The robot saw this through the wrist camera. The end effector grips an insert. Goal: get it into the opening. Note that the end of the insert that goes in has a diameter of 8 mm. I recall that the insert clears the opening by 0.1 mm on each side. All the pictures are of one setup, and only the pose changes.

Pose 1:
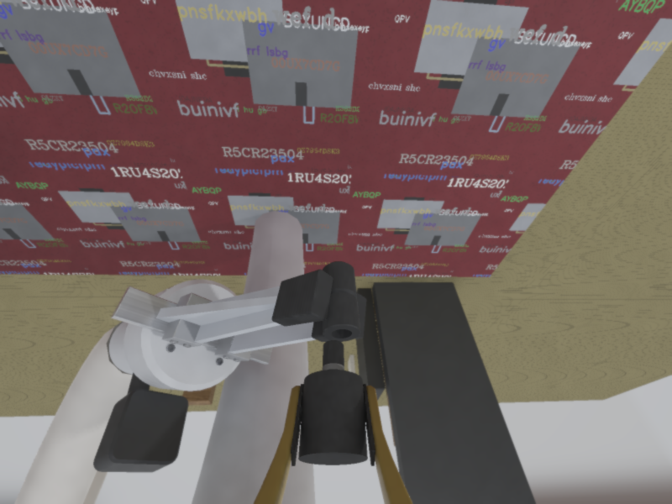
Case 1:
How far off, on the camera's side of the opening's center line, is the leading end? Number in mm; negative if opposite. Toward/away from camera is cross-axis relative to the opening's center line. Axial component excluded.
1
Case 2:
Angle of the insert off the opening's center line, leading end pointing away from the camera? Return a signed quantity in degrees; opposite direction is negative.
3
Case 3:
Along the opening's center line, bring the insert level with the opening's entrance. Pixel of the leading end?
(333, 333)
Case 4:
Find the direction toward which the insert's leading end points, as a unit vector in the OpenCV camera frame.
[0.00, -0.72, 0.70]

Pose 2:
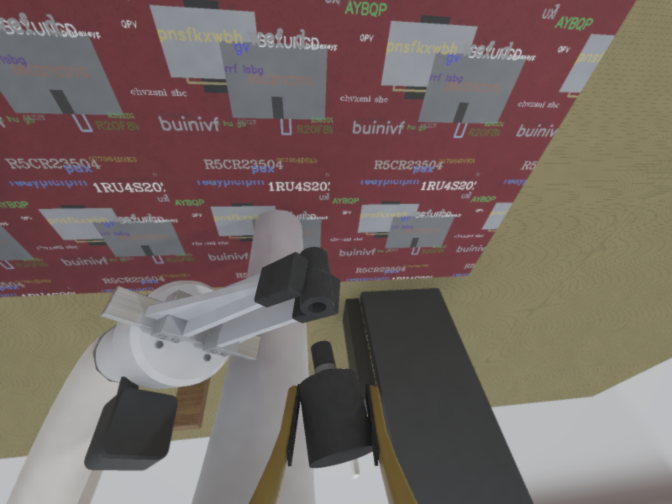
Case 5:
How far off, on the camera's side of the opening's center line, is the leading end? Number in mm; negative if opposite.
5
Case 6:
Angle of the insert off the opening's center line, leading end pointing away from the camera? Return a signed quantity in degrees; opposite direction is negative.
0
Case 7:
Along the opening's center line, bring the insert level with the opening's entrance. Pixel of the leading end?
(317, 301)
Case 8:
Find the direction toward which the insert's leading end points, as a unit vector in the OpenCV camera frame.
[-0.22, -0.70, 0.67]

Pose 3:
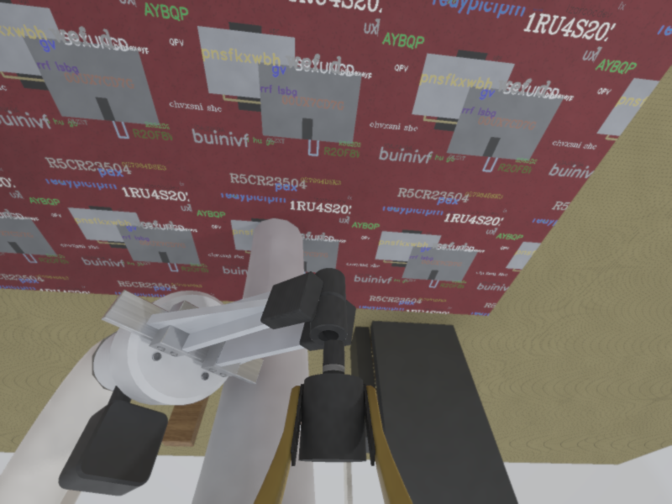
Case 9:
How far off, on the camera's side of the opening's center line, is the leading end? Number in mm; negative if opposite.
2
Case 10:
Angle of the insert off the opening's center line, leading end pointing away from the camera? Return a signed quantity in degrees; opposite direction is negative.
-11
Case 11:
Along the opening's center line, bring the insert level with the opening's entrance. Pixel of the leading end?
(333, 332)
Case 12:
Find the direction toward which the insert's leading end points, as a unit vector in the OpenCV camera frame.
[0.01, -0.79, 0.61]

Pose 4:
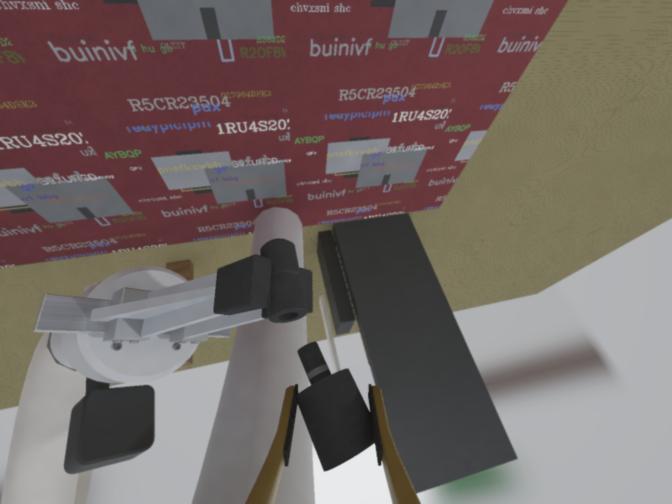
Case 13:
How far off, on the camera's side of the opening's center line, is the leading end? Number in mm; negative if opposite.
0
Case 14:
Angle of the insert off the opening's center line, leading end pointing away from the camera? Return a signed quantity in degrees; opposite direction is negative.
1
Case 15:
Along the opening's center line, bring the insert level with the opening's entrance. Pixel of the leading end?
(301, 314)
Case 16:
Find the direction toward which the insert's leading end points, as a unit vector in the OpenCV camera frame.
[-0.44, -0.78, 0.45]

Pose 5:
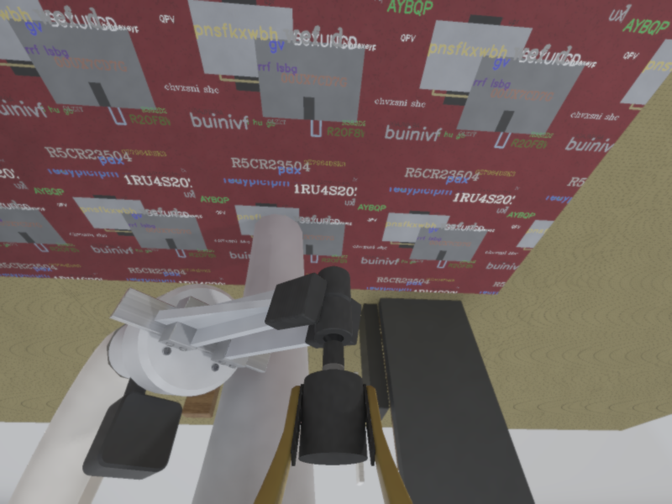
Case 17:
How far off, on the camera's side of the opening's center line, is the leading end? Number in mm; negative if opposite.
0
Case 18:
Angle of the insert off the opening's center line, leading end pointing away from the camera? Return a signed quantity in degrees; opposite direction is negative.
0
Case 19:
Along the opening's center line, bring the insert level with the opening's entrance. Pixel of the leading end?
(333, 338)
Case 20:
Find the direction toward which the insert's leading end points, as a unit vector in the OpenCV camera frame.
[0.00, -0.72, 0.70]

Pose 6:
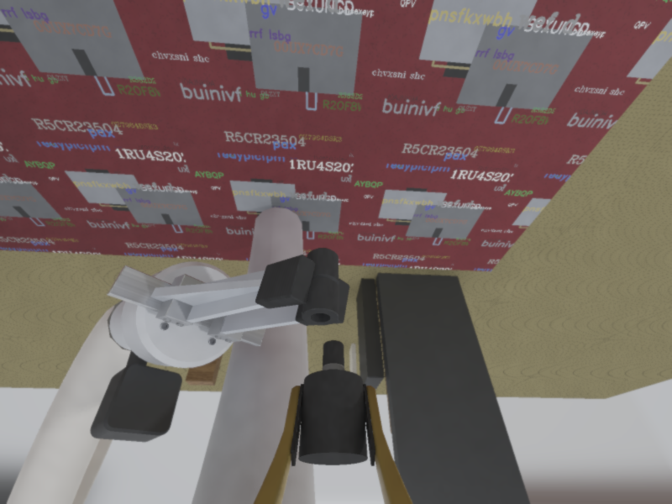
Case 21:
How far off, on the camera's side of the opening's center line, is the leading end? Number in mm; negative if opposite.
0
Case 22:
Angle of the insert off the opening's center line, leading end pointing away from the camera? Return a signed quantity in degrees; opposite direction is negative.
5
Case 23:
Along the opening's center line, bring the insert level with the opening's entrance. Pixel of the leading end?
(333, 317)
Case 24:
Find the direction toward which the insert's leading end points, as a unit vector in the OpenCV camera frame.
[0.00, -0.72, 0.70]

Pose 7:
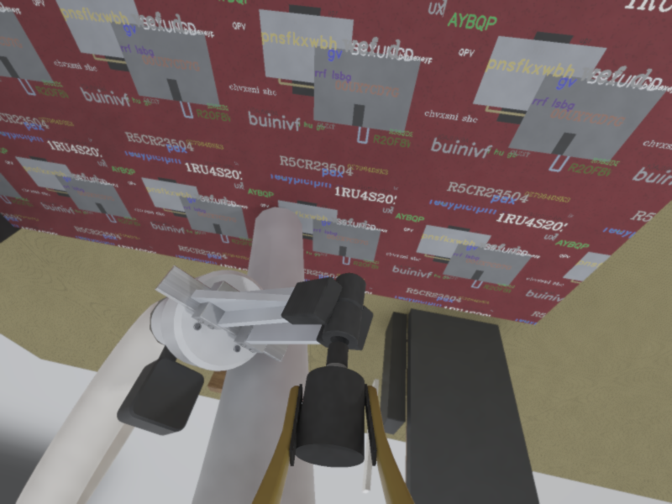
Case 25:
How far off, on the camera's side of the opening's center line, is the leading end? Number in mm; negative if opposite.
6
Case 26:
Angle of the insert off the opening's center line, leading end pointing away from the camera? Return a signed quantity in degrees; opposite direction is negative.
7
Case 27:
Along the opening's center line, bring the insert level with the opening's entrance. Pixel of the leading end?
(340, 334)
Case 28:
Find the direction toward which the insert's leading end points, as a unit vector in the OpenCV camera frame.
[0.08, -0.63, 0.77]

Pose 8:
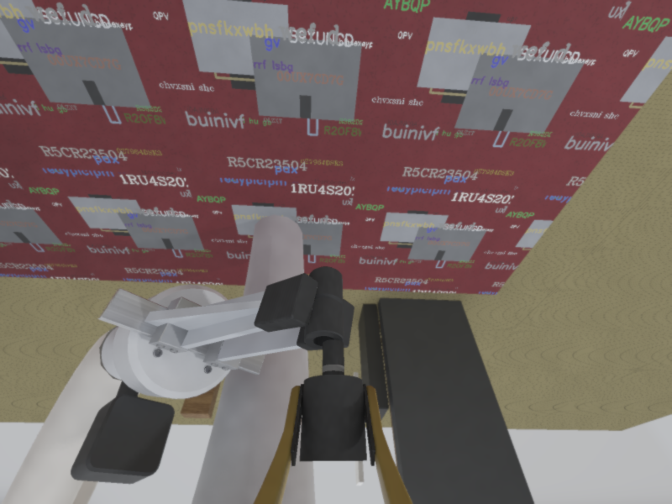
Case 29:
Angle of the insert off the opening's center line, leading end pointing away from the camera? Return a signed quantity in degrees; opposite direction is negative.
-8
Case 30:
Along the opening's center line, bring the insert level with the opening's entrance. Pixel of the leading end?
(333, 341)
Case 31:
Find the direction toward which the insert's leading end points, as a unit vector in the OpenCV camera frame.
[-0.01, -0.81, 0.59]
